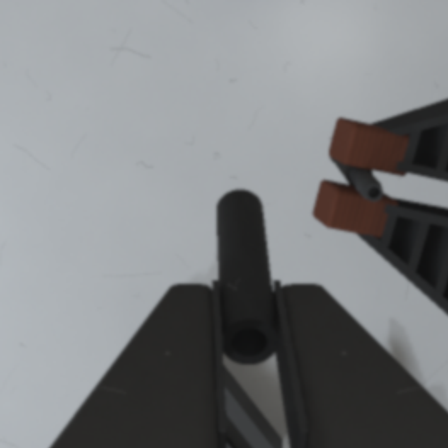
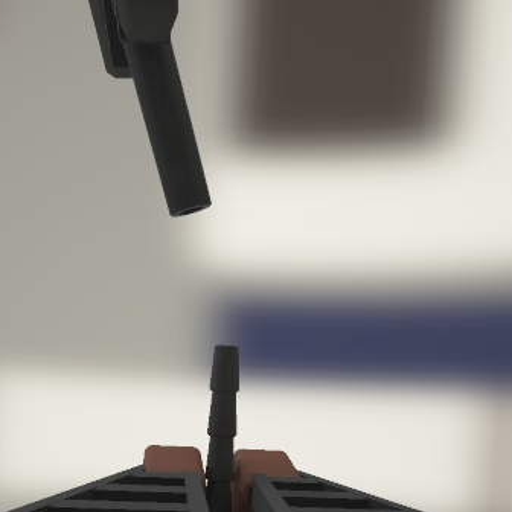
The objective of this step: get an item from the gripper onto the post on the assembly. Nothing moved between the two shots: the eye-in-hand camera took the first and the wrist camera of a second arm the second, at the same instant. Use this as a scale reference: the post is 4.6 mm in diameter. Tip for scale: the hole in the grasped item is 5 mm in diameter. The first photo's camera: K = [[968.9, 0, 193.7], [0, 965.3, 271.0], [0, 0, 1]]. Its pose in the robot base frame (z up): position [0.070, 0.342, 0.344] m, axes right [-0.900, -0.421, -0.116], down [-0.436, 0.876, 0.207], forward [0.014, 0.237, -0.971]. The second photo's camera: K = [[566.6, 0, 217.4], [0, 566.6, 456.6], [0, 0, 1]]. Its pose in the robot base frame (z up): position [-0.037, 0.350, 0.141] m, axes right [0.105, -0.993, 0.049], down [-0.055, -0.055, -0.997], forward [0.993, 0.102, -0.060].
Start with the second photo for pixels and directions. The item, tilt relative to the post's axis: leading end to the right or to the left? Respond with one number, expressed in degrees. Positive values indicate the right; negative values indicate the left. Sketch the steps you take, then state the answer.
Leading end at (191, 210)
20 mm back along its center line: (160, 92)
If it were straight, that would be at (196, 96)
The difference has a component of 35.4 px to the left
At about 5.59 px/mm, that's 35.4 / 5.59 = 6.3 mm
Its rear end leans asin(6.3 / 20) = 18° that way, so its leading end points to the right
Final answer: 18

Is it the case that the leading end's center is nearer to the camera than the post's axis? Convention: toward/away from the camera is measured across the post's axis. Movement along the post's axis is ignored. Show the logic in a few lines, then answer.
Leading end at (191, 210), post at (226, 346)
Gap along the axis ≈ 26.4 mm
Pushed straight on, it lands at (184, 354)
Its miss has a component of 10.0 px further from the camera
Scale that way ≈ 0.4 px/mm
Offset = 10.0 / 0.4 = 25.0 mm
Final answer: no

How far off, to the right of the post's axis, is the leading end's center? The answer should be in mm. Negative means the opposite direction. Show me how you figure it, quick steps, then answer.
Leading end at (191, 210), post at (226, 346)
Gap along the axis ≈ 26.4 mm
Pushed straight on, it lands at (184, 354)
Its miss has a component of 41.0 px to the left
Scale that way ≈ 5.88 px/mm
Offset = 41.0 / 5.88 = 7.0 mm
Final answer: -7.0

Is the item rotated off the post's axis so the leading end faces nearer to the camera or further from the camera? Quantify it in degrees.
further, 9°

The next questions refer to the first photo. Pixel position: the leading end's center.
(239, 209)

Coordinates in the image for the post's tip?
(374, 192)

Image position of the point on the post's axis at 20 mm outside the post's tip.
(387, 208)

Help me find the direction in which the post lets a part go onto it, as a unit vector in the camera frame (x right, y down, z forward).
[0.06, -0.22, 0.97]

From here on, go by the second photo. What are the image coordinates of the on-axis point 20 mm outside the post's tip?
(234, 205)

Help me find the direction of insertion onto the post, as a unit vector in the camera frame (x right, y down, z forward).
[-0.05, 0.99, 0.12]

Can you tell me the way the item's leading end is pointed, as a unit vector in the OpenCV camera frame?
[0.26, 0.93, 0.27]

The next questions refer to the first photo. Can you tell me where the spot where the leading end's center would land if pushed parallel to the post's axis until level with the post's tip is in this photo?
(241, 187)
